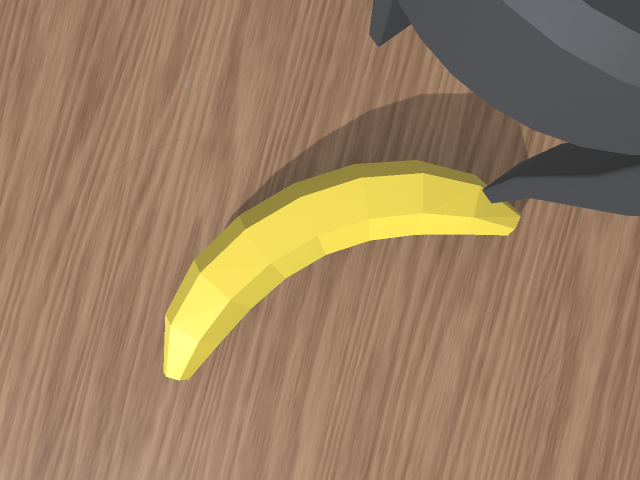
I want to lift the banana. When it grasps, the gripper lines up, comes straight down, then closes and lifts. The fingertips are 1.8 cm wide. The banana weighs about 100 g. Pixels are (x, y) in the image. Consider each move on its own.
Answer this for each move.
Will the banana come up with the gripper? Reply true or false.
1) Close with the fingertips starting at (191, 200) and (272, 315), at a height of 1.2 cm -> true
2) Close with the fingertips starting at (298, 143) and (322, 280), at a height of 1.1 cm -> true
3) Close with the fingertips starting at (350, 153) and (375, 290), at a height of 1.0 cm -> true
